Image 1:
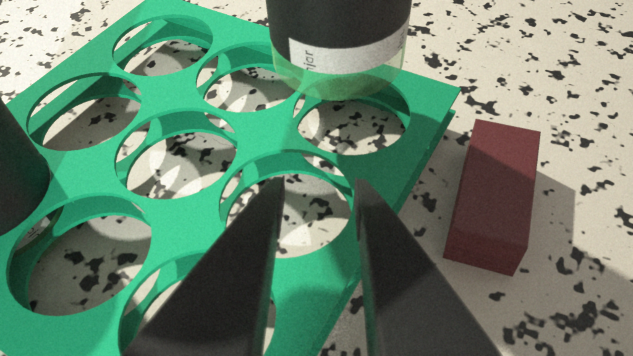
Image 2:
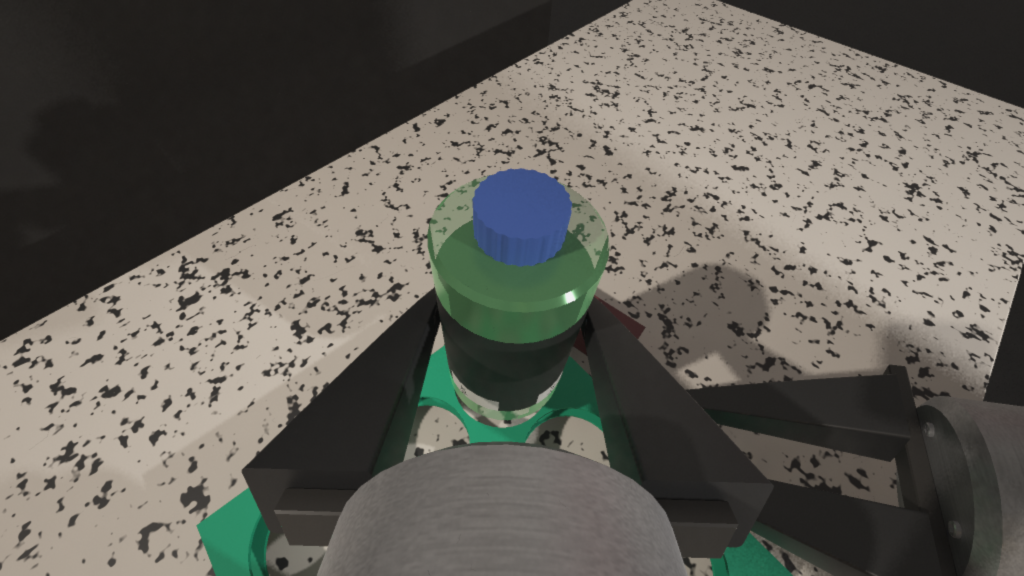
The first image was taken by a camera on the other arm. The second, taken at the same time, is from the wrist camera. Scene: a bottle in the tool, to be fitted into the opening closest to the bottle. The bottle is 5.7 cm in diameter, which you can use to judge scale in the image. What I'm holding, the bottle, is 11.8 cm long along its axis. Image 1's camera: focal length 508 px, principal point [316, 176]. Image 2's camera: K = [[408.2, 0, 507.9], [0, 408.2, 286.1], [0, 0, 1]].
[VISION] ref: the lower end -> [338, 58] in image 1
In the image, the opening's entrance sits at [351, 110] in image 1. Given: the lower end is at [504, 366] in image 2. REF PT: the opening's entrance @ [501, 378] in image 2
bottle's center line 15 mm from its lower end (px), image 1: [338, 29]
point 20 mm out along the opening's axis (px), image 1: [351, 79]
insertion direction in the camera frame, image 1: [0.05, 0.63, 0.78]
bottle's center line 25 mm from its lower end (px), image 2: [506, 345]
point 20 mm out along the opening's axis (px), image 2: [502, 365]
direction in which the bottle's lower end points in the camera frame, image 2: [-0.05, 0.56, 0.83]
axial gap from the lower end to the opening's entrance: 35.4 mm
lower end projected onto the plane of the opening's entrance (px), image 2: [503, 389]
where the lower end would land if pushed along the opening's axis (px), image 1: [338, 116]
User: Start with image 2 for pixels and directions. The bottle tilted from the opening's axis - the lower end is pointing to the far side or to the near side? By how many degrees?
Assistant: 1° to the near side
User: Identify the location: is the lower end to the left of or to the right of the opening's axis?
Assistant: right
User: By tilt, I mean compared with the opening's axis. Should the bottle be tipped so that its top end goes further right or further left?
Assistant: left
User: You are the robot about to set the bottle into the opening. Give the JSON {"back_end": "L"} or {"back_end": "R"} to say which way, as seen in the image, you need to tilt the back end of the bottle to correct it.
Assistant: {"back_end": "L"}
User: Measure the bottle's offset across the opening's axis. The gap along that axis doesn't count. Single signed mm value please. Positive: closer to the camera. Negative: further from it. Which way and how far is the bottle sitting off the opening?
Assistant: 7.1
